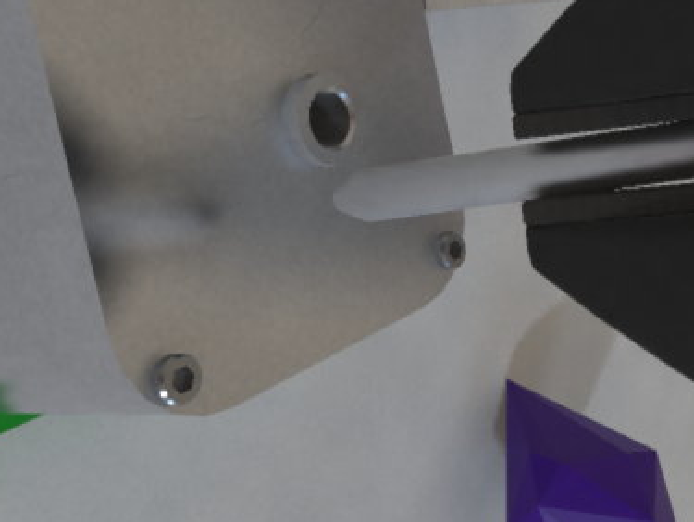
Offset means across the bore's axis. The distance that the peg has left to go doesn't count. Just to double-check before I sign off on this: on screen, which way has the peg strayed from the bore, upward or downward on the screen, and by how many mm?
Downward, 8.9 mm
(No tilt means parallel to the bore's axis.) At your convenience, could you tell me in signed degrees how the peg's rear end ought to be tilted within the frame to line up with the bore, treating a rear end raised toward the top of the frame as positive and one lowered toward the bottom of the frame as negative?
-2°
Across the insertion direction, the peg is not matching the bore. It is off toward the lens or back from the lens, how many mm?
Toward the lens, 8.2 mm.
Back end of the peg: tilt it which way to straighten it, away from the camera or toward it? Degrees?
Toward the camera, 7°
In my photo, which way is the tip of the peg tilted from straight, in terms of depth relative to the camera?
Toward the camera
